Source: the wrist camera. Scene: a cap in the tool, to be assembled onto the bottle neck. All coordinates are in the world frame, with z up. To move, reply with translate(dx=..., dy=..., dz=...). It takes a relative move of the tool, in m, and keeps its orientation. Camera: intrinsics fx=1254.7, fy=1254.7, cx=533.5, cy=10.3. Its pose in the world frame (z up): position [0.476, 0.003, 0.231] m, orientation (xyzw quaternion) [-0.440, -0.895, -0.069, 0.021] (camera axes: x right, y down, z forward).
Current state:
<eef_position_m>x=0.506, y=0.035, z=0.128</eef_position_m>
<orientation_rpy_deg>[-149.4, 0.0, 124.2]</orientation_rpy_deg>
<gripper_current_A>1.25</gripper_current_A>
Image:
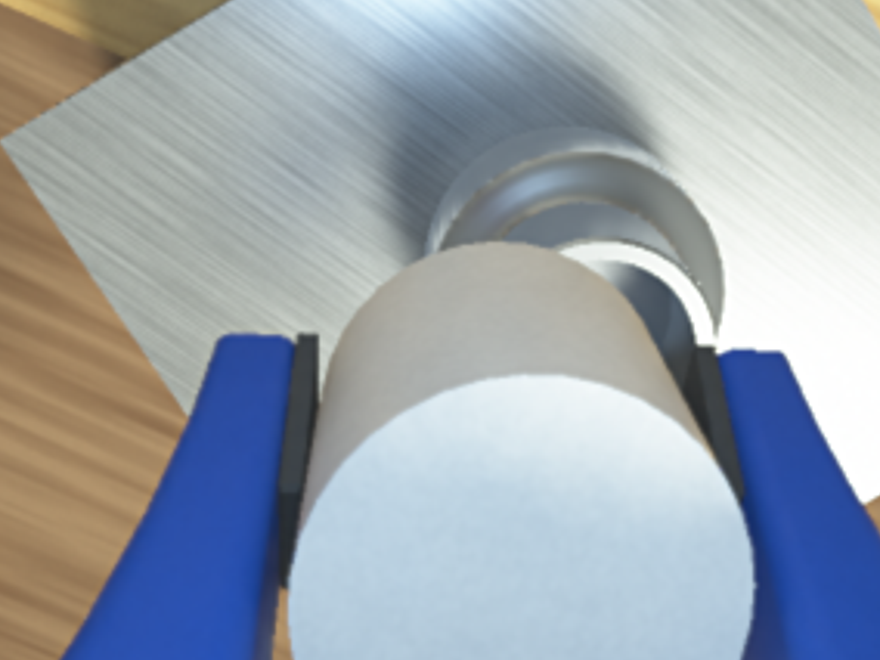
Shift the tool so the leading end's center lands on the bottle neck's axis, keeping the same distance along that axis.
translate(dx=-0.004, dy=0.015, dz=0.000)
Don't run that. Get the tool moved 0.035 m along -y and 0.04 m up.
translate(dx=0.000, dy=-0.035, dz=0.040)
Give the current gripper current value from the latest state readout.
1.25 A
